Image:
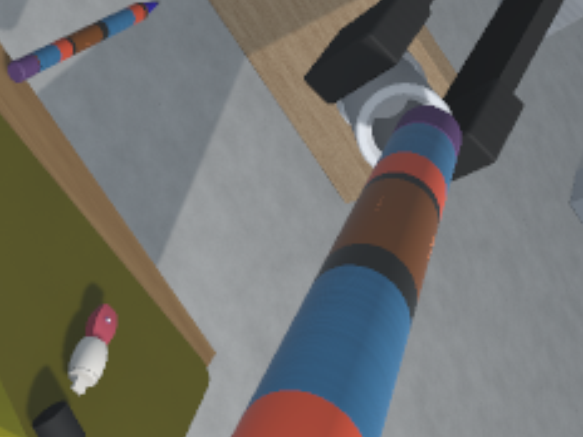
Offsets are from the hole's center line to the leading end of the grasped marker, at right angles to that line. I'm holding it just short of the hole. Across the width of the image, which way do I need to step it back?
To the left.
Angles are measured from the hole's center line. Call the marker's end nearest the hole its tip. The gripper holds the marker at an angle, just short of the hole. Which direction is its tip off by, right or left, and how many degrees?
Right, 14.9 degrees
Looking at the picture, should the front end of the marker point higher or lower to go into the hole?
lower
